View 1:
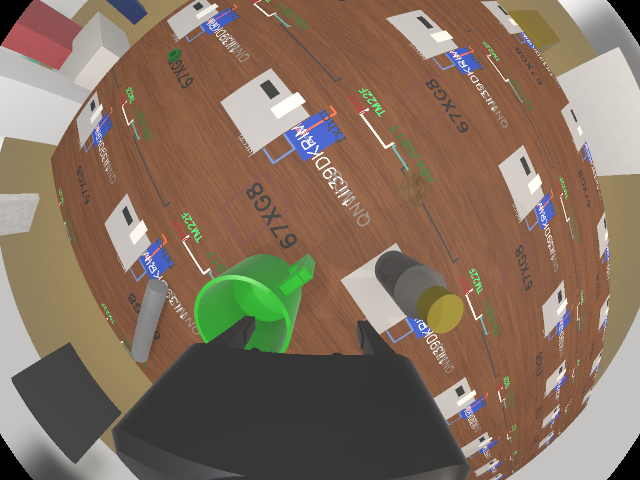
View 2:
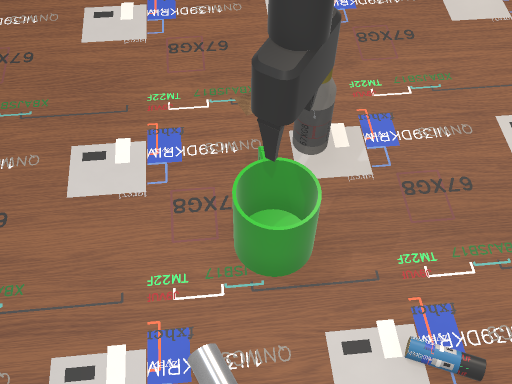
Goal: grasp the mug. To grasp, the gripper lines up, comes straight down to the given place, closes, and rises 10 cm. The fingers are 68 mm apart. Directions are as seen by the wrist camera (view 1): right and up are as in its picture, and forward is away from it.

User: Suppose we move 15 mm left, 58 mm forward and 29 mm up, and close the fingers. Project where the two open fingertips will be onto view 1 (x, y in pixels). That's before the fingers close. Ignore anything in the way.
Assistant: (255, 269) and (330, 271)

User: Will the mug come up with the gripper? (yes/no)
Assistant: no
